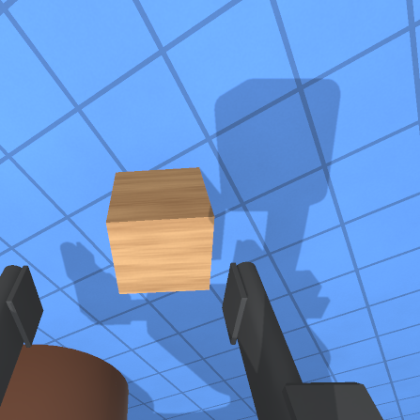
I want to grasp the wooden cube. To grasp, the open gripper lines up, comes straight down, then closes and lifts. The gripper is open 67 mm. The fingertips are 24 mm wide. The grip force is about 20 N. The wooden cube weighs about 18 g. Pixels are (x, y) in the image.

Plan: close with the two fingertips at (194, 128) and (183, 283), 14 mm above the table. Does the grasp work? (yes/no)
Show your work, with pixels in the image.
Way in: clear.
The fingers overlap it by 17 mm from their tips.
Width at the pads: 31 mm
Once gripped, the pads press on it head-on.
Weight: about 18 g
Center of mass: (160, 228), 10 mm horizontally from the middle of where it's gripped
The pads can hold that.
Answer: yes
